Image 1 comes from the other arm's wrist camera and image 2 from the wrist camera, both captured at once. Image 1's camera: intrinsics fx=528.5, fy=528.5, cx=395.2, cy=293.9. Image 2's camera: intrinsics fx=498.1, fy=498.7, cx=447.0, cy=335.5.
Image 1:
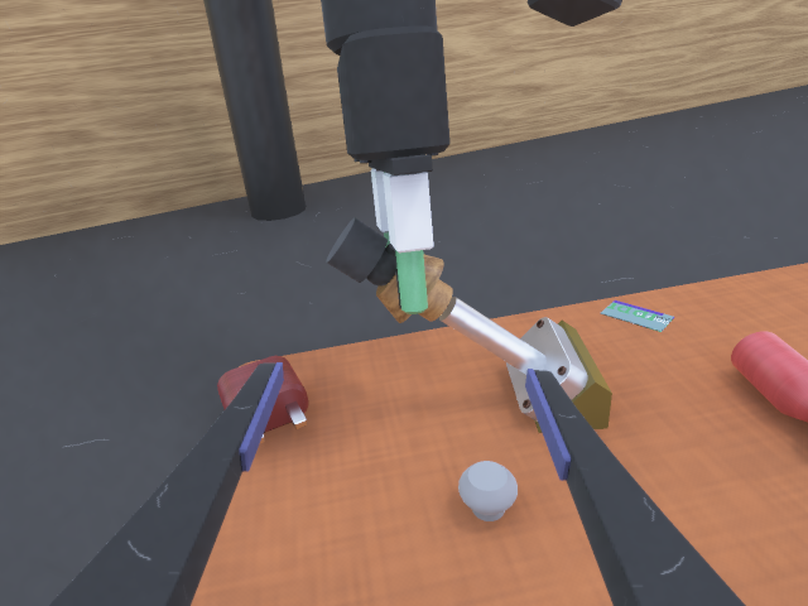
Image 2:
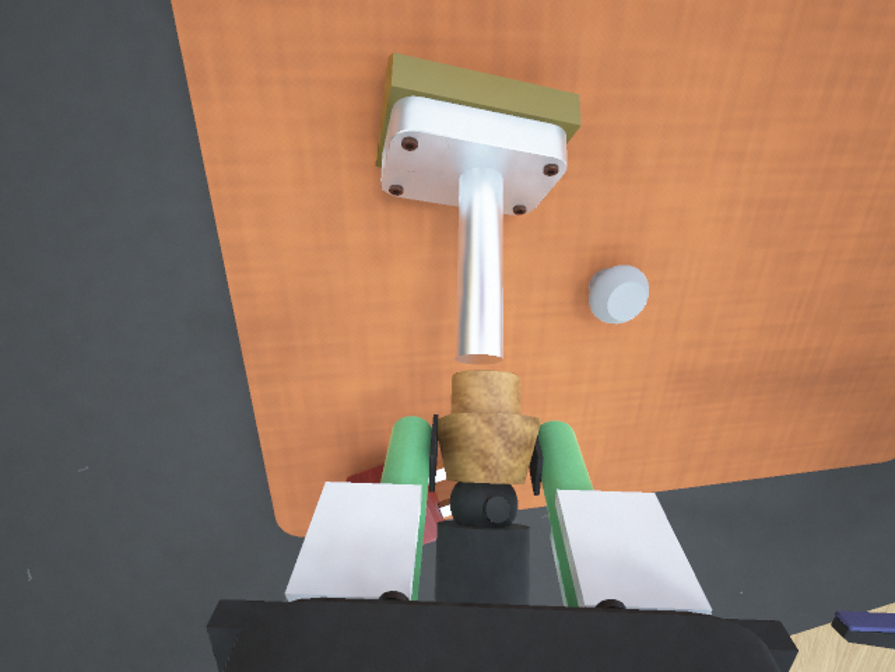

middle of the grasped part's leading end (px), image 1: [440, 304]
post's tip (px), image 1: [447, 308]
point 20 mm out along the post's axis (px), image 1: [414, 287]
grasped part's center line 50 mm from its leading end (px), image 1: [354, 248]
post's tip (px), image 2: [479, 359]
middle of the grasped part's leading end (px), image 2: [486, 376]
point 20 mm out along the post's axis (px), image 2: [478, 430]
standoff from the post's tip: 4.9 mm
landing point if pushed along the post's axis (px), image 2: [486, 359]
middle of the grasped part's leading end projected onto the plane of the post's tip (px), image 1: [448, 309]

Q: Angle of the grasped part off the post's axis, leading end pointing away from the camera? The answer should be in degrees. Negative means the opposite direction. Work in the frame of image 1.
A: -1

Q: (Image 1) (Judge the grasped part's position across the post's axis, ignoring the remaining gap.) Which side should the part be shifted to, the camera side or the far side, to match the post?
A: The far side, 2.0 mm.
